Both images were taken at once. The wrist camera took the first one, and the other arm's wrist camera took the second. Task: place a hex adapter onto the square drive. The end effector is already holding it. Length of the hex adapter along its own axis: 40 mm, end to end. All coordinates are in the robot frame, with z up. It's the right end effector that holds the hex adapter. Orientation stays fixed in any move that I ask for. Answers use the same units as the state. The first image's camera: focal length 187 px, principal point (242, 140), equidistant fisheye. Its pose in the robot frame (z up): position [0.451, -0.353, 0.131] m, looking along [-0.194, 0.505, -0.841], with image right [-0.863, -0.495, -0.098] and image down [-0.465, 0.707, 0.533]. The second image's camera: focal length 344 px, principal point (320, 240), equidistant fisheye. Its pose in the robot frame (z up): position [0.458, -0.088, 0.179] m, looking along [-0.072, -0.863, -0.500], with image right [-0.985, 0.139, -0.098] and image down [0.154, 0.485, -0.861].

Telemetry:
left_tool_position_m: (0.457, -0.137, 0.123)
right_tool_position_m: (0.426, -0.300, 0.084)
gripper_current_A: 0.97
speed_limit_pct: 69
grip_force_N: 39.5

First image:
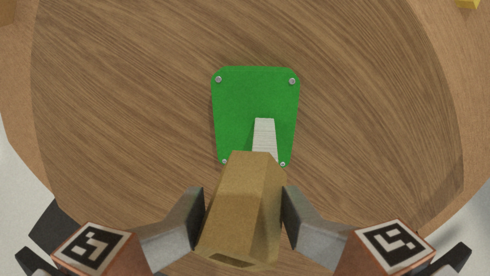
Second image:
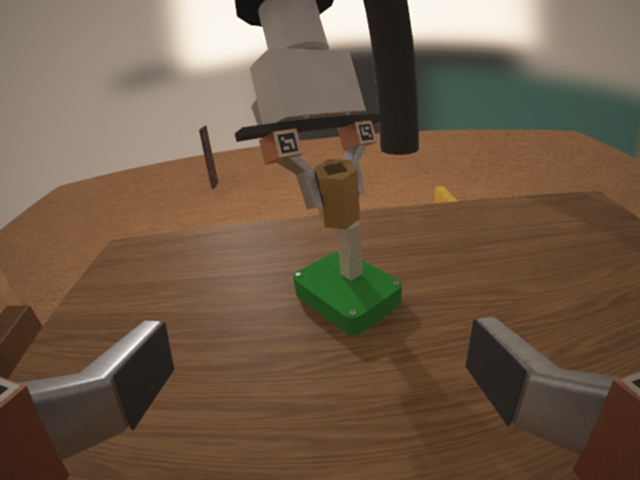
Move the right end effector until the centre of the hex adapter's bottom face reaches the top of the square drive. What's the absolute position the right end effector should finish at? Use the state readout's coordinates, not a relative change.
(0.420, -0.299, 0.080)
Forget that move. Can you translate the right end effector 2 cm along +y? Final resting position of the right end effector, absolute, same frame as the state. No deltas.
(0.426, -0.280, 0.084)
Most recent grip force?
39.5 N
